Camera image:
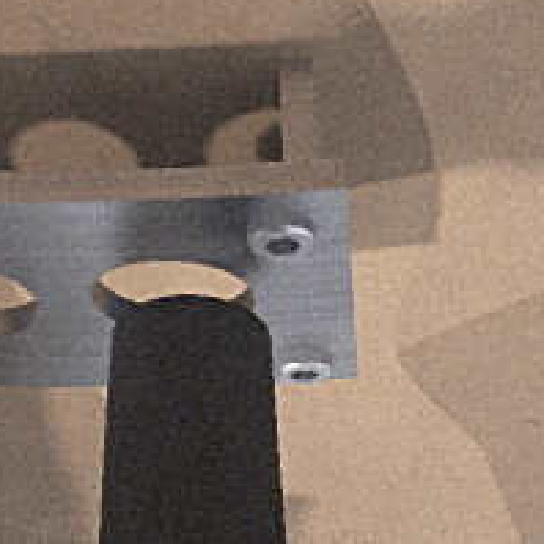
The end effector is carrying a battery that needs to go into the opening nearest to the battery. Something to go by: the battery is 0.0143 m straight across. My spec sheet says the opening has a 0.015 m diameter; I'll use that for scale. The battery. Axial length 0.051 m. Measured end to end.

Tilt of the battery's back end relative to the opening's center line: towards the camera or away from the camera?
towards
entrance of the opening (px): (173, 300)
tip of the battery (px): (191, 339)
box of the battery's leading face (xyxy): [111, 291, 271, 382]
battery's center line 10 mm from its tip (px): (191, 431)
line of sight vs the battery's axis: 53°
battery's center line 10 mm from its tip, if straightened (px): (190, 440)
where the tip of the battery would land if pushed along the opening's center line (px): (191, 300)
